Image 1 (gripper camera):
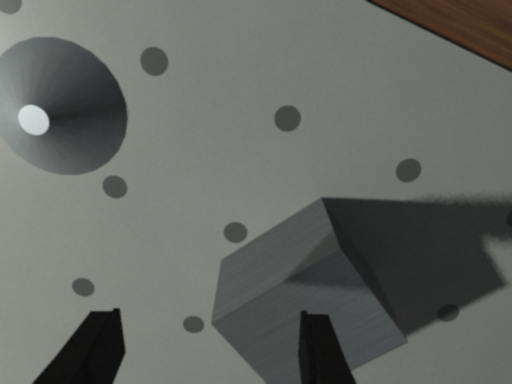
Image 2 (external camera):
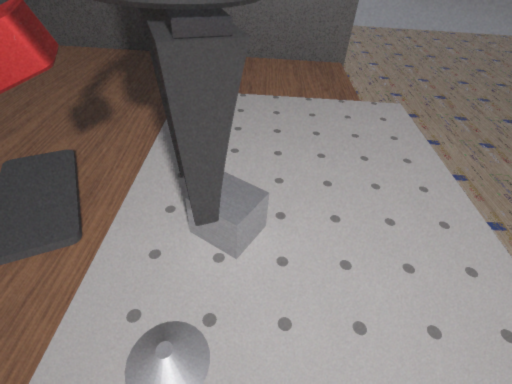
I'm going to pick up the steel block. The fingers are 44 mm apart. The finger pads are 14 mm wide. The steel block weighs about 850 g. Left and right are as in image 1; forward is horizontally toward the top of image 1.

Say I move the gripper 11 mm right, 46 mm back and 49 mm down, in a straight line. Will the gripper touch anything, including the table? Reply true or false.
true

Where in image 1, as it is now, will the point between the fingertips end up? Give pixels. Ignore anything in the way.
(256, 338)

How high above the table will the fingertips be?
28 mm

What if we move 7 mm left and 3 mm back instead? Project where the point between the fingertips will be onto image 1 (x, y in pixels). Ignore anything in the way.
(183, 340)

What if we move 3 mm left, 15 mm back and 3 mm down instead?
(201, 369)

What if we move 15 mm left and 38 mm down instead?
(178, 254)
